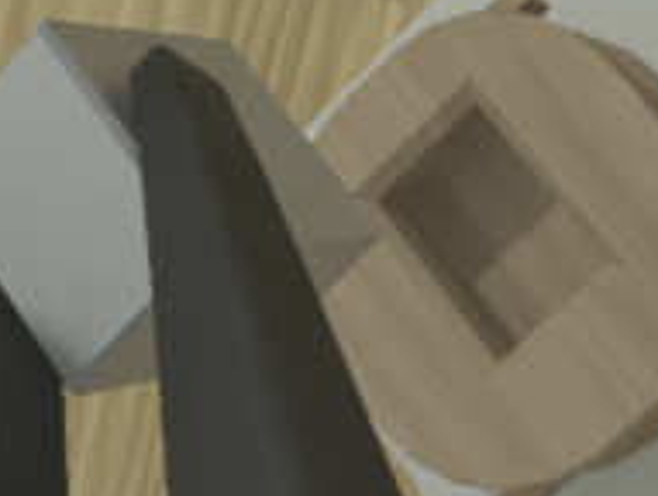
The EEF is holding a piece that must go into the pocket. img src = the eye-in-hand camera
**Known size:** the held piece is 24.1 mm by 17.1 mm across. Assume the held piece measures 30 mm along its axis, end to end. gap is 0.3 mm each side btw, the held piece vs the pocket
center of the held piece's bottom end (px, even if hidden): [248, 196]
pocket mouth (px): [480, 230]
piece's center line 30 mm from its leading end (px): [53, 204]
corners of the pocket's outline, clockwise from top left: [367, 199], [469, 100], [602, 263], [491, 364]
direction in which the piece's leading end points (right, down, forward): [0.49, 0.09, 0.87]
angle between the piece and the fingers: 50°
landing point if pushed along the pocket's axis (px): [453, 211]
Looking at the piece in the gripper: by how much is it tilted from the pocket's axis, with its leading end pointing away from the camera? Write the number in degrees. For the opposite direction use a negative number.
1
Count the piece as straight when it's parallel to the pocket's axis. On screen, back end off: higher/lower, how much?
Lower, 3°
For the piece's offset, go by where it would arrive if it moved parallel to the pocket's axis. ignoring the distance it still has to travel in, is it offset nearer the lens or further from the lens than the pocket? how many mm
further from the lens, 3.5 mm
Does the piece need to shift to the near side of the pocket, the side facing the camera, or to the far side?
near
